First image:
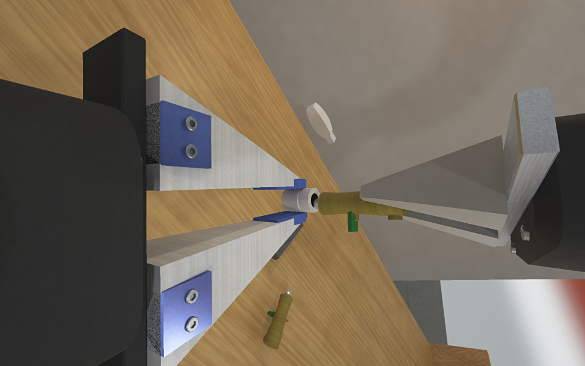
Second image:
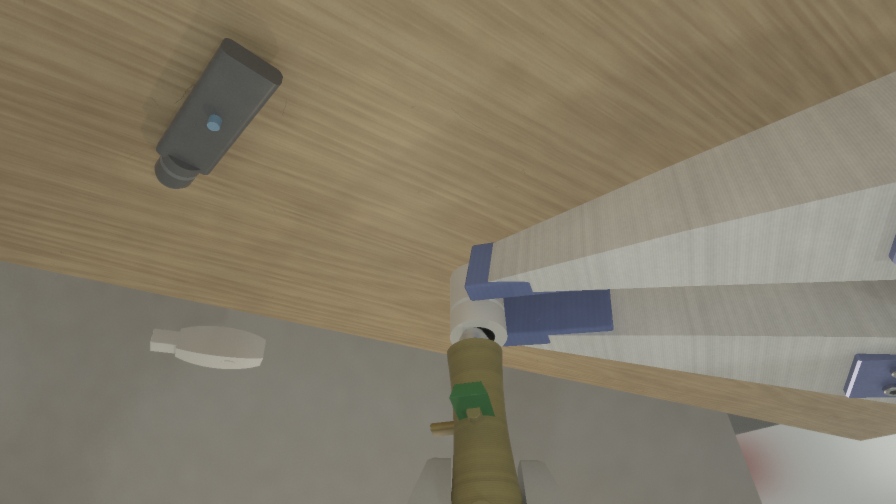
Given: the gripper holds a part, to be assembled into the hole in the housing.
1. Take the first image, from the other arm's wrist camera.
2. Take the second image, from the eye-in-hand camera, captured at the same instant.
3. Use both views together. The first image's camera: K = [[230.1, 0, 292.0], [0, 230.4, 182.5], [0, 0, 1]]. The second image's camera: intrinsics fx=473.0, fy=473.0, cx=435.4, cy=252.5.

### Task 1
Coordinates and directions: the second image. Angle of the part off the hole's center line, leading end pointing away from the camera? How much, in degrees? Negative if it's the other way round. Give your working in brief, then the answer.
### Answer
If it were straight, the part would be seen about 53° from end-on
It's seen about 56° from end-on
Its back end leans 56 - 53 = 3° further from the camera, so its leading end points nearer to the camera
Answer: -3
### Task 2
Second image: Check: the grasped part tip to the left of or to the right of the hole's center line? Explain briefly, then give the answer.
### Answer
Leading end at [472, 333], hole at [478, 337]
Gap along the axis ≈ 0.4 mm
Pushed straight in, it lands at [472, 332]
Its miss has a component of 5.5 px to the left
Scale that way ≈ 3.48 px/mm
Offset = 5.5 / 3.48 = 1.6 mm
Answer: Left
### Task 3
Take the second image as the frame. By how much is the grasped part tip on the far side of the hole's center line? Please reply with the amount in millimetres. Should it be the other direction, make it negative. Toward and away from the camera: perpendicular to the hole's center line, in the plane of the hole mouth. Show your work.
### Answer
The second image: leading end at [472, 333], hole at [478, 337]
The first image: leading end at [315, 204], hole at [314, 200]
Let g be the gap along the axis, d the offset away from the second image's camera, and s the offset to the right in the second image
s ≈ -1.6 mm
In the second image it looks -1.1 mm out along the axis: 0.8 g + 0.6 d = -1.1
In the first image it looks 2.5 mm across the axis (down is positive): -0.98 d - 0.2 s = 2.5
Solving: g = 0.3 mm, d = -2.2 mm
Answer: -2.2
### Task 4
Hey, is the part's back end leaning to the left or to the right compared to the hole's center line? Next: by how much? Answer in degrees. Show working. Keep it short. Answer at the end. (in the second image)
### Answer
Leading end at [472, 333]
30 mm back along its center line: [481, 437]
If it were straight, that would be at [477, 434]
The difference has a component of 3.8 px to the right
At about 4.16 px/mm, that's 3.8 / 4.16 = 0.9 mm
Its back end leans asin(0.9 / 30) = 2° that way, so its leading end points to the left
Answer: Right, 2 degrees
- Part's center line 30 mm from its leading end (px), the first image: [358, 202]
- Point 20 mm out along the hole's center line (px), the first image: [342, 201]
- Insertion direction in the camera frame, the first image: [-0.79, 0.02, 0.61]
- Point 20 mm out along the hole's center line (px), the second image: [482, 400]
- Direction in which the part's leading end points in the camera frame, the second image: [-0.01, -0.72, 0.69]
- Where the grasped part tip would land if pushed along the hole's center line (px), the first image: [315, 204]
